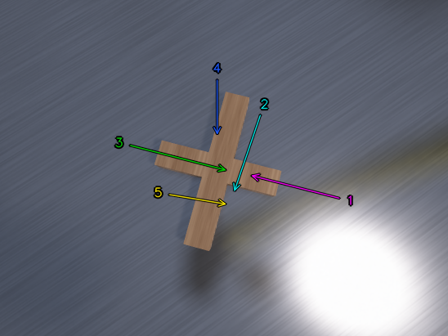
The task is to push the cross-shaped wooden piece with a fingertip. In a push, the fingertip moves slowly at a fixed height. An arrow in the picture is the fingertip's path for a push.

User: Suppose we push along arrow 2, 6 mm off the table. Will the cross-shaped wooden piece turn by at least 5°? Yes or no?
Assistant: Yes
